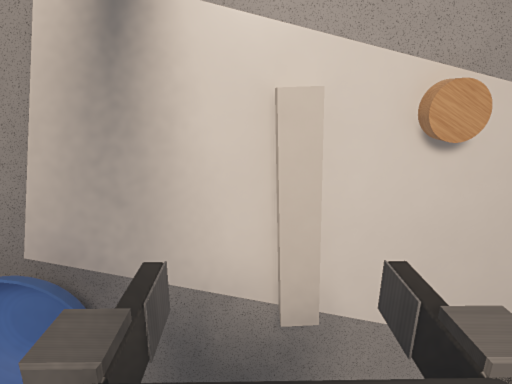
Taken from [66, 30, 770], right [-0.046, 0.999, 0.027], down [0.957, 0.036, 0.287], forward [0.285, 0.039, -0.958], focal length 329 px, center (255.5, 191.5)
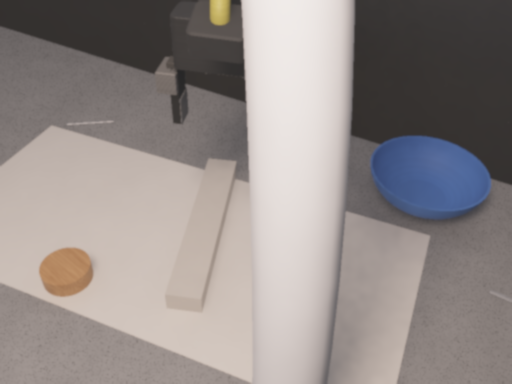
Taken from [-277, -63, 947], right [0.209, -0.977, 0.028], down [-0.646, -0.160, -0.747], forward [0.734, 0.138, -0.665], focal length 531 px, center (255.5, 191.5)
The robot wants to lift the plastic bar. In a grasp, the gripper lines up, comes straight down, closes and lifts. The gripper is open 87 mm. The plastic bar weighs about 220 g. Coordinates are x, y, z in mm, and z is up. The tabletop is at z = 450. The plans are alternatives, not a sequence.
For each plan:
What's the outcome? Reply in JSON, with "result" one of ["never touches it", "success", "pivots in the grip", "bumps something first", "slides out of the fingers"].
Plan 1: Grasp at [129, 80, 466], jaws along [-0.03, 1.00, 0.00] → {"result": "success"}
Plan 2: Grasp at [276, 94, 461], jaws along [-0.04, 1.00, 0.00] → {"result": "success"}
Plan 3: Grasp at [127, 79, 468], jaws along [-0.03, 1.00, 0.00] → {"result": "success"}
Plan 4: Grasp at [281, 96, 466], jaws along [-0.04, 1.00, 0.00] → {"result": "success"}
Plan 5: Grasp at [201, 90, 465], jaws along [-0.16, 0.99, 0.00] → {"result": "success"}
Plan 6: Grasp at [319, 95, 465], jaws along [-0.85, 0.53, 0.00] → {"result": "bumps something first"}
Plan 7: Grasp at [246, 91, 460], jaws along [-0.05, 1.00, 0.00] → {"result": "success"}
